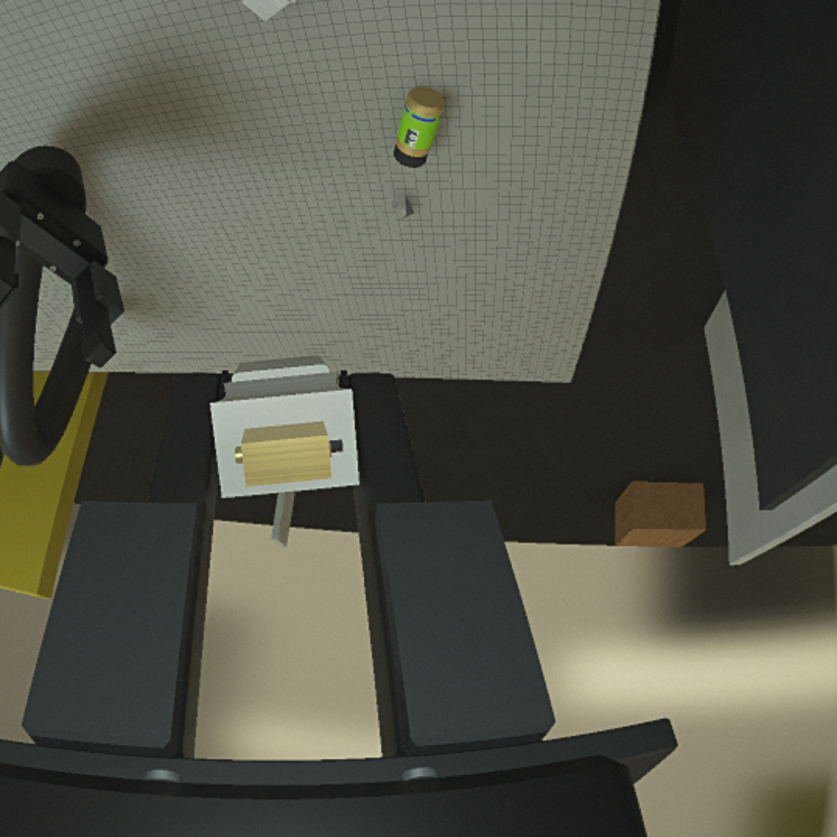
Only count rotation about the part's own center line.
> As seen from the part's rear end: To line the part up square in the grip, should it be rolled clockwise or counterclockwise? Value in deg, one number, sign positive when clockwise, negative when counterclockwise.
5.8
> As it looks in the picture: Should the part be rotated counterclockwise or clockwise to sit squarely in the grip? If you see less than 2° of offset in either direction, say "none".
Clockwise
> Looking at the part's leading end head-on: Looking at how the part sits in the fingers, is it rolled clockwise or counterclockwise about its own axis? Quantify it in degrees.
Clockwise, 5.8°
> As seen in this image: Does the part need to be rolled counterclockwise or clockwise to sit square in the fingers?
Clockwise
